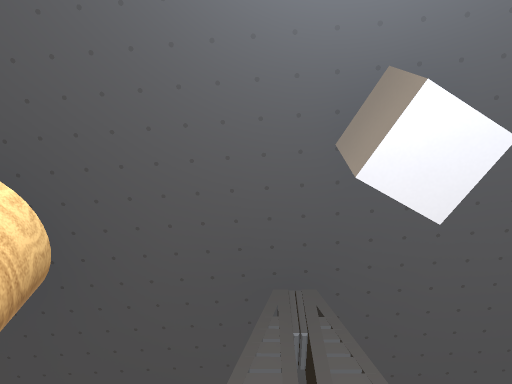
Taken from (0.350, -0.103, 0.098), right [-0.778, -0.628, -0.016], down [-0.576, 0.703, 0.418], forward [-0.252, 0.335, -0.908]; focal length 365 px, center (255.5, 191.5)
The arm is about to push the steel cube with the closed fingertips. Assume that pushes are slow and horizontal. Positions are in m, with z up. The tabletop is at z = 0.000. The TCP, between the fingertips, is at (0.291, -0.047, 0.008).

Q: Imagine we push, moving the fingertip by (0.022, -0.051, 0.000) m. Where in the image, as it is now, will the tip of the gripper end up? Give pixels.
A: (362, 141)

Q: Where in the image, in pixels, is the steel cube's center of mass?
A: (413, 141)

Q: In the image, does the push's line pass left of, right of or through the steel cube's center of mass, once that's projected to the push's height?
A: Left of it

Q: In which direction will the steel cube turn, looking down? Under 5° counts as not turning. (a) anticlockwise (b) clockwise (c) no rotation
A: b
